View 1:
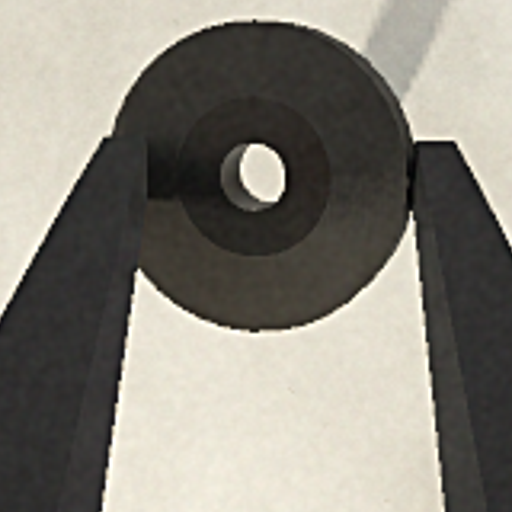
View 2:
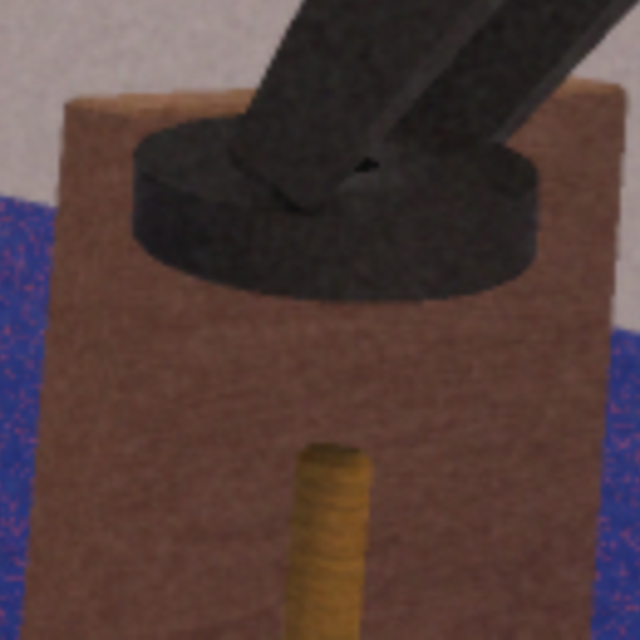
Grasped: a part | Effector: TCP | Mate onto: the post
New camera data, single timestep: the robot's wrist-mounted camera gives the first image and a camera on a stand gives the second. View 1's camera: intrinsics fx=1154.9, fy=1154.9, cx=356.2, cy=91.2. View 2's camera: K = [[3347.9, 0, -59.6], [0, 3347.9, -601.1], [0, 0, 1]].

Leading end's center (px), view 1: [270, 169]
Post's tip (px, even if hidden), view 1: [324, 156]
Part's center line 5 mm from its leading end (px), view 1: [261, 173]
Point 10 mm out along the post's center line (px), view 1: [318, 162]
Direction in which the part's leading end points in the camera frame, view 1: [0.21, -0.04, 0.98]
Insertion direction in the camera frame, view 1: [0.07, -0.05, 1.00]
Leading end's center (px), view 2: [332, 244]
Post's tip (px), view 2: [334, 449]
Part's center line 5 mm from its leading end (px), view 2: [334, 199]
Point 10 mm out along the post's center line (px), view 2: [341, 358]
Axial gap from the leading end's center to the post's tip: 23.3 mm
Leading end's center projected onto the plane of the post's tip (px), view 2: [316, 457]
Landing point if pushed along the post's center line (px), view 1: [290, 153]
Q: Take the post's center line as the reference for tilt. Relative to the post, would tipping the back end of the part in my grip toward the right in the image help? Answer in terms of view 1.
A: Yes
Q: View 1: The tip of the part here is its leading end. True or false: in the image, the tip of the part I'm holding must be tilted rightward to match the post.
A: False
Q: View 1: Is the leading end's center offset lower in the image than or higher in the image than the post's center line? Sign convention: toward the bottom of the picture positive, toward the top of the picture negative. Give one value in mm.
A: -0.4
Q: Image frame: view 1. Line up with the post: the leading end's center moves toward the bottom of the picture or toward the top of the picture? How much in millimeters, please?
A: Down, 0.4 mm
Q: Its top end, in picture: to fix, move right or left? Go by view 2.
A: right
